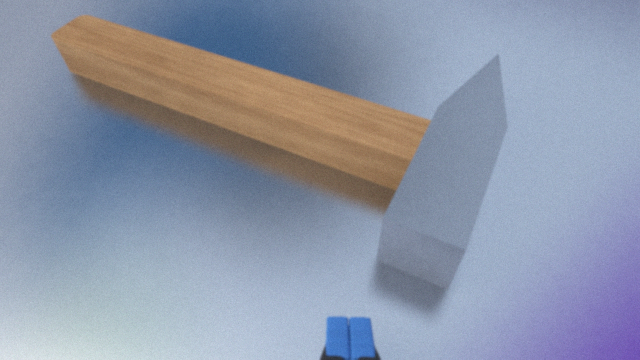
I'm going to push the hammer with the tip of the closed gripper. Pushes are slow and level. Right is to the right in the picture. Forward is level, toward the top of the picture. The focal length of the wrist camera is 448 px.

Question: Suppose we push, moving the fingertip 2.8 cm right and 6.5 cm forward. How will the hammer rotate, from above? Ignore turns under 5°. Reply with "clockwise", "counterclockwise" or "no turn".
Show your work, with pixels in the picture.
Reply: The push goes from (348, 337) to (408, 185).
In the picture, it goes mostly up.
The center of mass is at (422, 159).
The push's line passes through the center of mass.
Pushing up, through the center of mass, slides it with almost no turn.
Answer: no turn

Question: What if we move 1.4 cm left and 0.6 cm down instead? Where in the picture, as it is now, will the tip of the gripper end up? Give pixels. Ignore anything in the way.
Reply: (307, 344)
